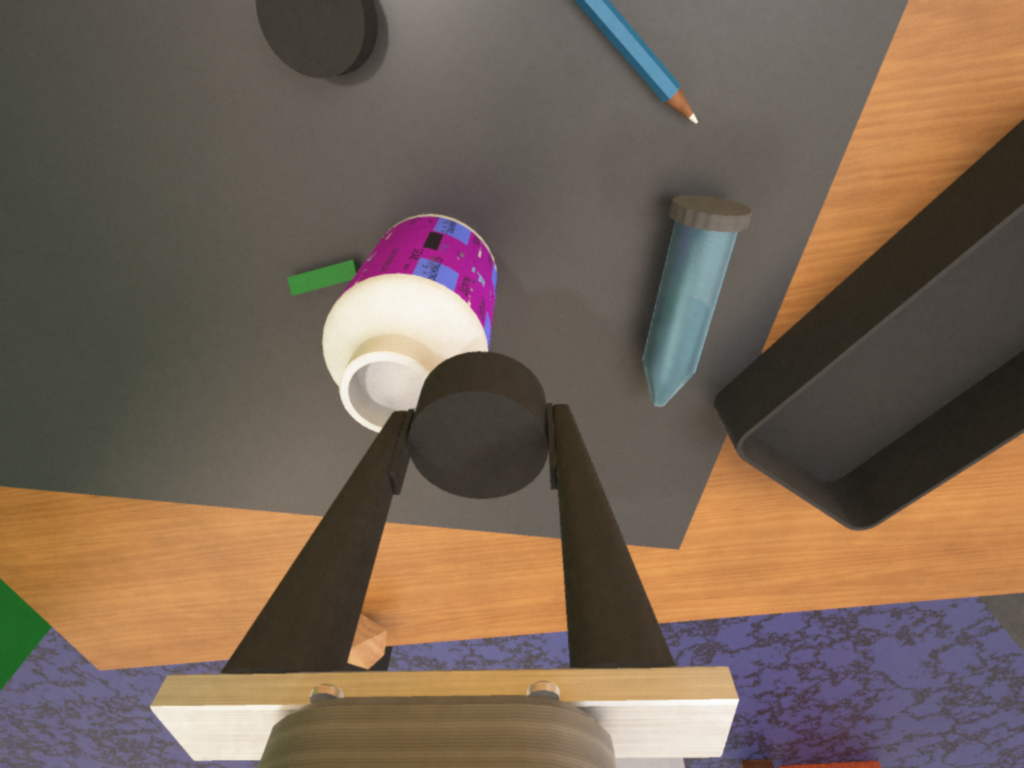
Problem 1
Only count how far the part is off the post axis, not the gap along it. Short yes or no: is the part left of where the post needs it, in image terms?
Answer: No
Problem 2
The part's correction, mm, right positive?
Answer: -30 mm
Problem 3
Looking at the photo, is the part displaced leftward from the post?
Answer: No
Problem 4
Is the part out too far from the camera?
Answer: No
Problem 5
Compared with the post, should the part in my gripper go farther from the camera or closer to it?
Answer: It should go farther from the camera.
